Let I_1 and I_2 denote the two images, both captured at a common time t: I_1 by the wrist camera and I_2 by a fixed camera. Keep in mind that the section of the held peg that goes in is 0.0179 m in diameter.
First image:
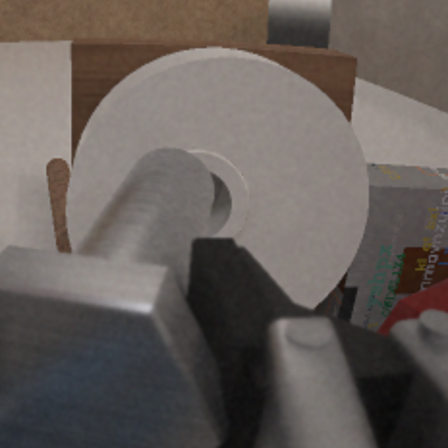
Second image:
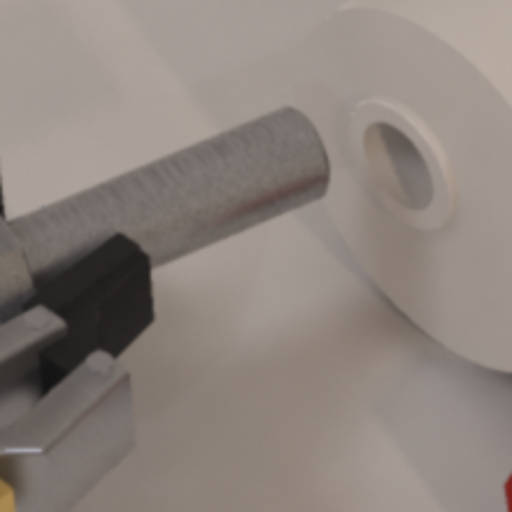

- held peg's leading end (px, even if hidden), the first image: (171, 188)
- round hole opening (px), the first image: (193, 206)
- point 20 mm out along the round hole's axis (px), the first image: (204, 242)
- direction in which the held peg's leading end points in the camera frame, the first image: [0.31, -0.39, 0.87]
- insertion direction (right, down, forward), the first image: [0.08, -0.40, 0.91]
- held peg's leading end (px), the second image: (309, 149)
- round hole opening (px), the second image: (398, 166)
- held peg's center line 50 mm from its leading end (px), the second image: (63, 252)
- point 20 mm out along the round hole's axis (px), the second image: (318, 220)
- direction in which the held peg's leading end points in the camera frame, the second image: [0.89, -0.40, 0.24]
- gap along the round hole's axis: 15 mm
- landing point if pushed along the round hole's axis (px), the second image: (371, 108)
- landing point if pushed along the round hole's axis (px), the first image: (166, 165)

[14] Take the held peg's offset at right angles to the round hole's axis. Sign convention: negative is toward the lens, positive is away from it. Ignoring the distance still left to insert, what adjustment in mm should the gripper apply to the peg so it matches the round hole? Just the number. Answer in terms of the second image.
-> 4

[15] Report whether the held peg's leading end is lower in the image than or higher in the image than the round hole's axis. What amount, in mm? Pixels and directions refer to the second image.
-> higher, 12 mm

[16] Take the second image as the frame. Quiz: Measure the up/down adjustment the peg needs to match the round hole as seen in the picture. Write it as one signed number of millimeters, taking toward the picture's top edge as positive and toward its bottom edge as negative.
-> -12 mm

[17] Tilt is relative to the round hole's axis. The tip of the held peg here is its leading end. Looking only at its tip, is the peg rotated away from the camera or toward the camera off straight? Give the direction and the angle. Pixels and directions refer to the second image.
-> Toward the camera, 9°

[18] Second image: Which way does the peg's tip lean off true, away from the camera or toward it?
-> Toward

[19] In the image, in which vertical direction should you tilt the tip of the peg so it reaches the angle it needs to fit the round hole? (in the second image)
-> Up

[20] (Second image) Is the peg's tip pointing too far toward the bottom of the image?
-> Yes
